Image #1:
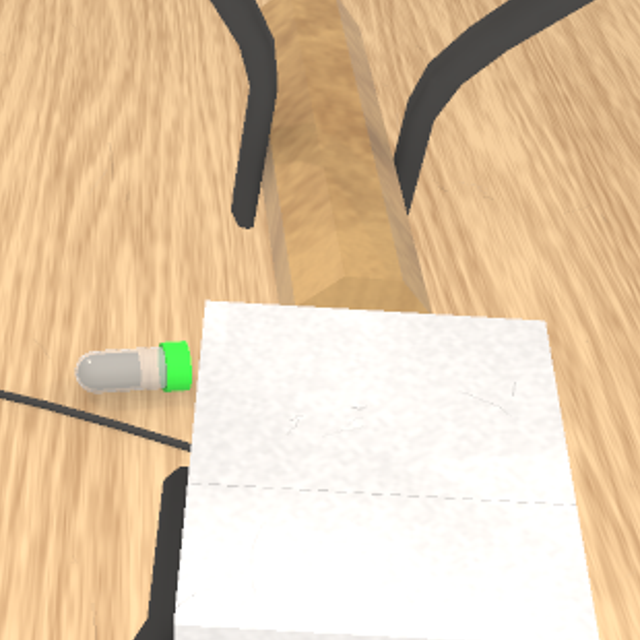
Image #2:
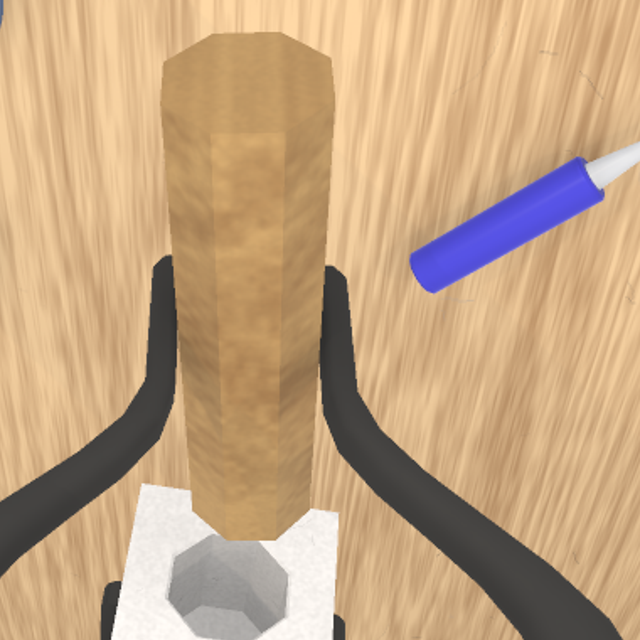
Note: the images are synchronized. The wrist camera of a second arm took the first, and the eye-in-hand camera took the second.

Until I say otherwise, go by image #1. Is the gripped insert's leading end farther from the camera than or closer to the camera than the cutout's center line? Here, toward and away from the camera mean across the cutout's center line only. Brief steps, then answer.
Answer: Image #1: tip at [359, 335], cutout at [358, 437]
Image #2: tip at [250, 490], cutout at [229, 585]
Let g be the gap along the axis, d the offset away from image #1's camera, and s the offset to the right in image #1
s ≈ 0.3 mm
In image #1 it looks 10.7 mm out along the axis: 0.67 g - 0.74 d = 10.7
In image #2 it looks 12.2 mm out along the axis: 0.5 g + 0.86 d - 0.06 s = 12.2
Solving: g = 19.3 mm, d = 3.0 mm
Answer: farther
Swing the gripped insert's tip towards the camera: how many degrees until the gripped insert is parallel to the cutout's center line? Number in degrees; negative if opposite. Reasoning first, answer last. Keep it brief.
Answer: Tip at [359, 335]
50 mm back along its center line: [310, 89]
If it were straight, that would be at [353, 95]
The difference has a component of 9.2 px closer to the camera
At about 7.25 px/mm, that's 9.2 / 7.25 = 1.3 mm
Its rear end leans asin(1.3 / 50) = 1° that way, so its tip points farther from the camera
Answer: +1
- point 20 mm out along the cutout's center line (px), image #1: [355, 308]
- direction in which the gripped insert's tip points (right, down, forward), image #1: [0.08, 0.76, -0.64]
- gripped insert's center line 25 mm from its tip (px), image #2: [249, 362]
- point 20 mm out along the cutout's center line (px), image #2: [244, 505]
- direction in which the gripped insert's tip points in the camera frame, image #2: [0.05, 0.66, 0.75]
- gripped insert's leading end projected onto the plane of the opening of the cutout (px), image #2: [235, 567]
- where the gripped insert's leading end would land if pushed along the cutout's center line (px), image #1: [361, 460]
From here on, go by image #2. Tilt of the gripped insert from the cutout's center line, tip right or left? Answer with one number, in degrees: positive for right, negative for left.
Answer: +6
